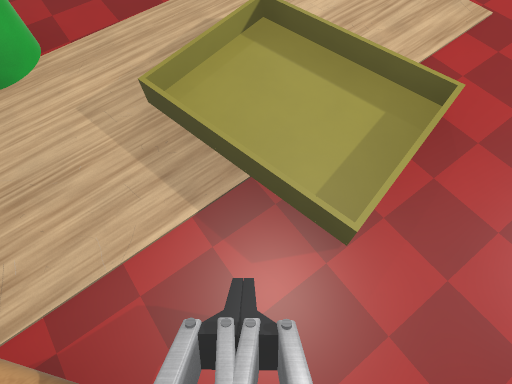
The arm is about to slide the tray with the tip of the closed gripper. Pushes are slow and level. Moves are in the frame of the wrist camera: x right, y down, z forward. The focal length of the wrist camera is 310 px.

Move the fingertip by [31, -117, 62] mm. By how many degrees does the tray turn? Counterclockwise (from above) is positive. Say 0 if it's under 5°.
0

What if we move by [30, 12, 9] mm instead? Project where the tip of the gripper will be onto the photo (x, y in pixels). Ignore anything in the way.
[297, 309]
